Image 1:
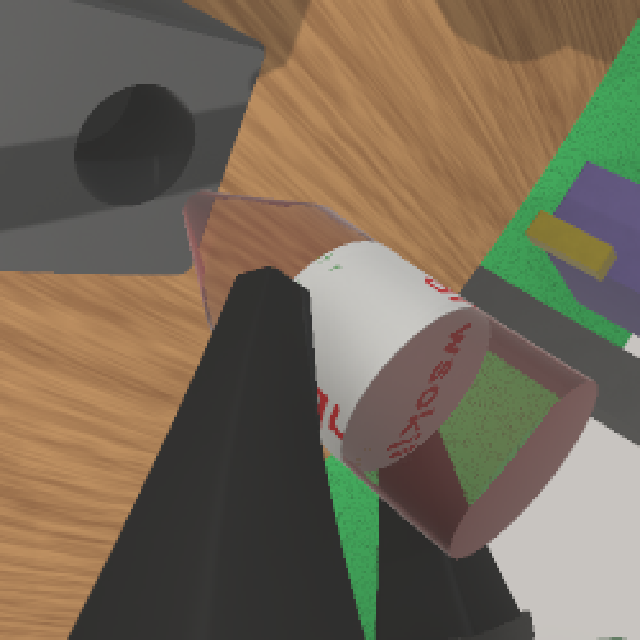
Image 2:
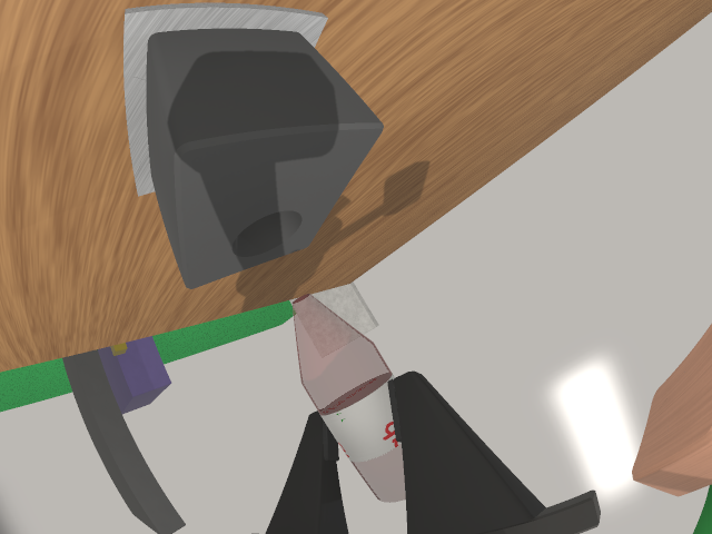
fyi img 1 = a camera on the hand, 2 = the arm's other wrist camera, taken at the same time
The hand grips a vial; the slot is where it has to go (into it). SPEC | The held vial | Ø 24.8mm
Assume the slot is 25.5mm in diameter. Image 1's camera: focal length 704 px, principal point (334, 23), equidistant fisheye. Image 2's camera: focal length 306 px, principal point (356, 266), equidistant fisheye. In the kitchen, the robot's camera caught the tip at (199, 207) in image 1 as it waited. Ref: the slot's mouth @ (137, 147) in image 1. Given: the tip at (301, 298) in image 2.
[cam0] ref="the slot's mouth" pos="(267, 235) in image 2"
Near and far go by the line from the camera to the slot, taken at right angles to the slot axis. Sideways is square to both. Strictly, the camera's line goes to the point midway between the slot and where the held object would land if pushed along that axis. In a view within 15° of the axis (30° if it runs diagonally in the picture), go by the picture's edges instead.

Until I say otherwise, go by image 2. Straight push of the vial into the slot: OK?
Yes. It's lined up and straight, so guide it straight in.
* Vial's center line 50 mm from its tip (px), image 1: (421, 394)
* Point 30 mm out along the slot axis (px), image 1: (219, 225)
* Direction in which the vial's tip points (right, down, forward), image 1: [-0.64, -0.28, 0.71]
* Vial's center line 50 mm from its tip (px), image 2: (384, 438)
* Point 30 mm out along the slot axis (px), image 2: (311, 316)
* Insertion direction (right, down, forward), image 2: [-0.51, -0.84, 0.19]
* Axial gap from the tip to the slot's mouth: 23.9 mm
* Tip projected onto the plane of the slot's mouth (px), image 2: (267, 235)
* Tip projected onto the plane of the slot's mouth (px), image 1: (136, 147)
